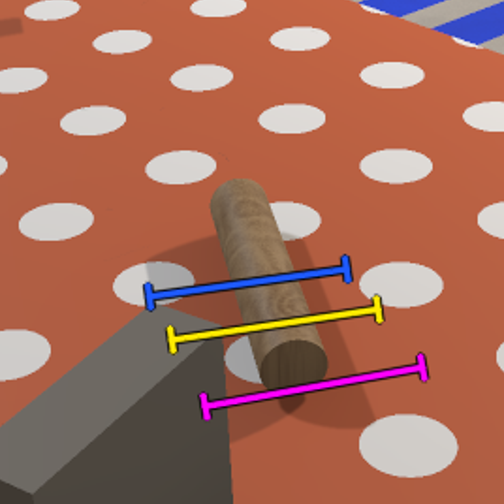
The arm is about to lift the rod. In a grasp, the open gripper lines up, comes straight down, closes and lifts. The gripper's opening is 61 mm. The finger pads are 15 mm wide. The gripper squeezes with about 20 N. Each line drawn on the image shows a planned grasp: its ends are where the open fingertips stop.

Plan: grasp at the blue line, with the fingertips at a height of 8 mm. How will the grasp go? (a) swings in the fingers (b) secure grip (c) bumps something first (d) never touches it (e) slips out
b
